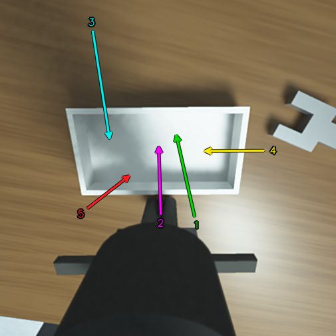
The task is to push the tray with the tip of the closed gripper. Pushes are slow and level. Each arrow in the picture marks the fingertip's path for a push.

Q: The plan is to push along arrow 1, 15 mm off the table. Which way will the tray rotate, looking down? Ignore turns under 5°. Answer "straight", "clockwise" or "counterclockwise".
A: counterclockwise
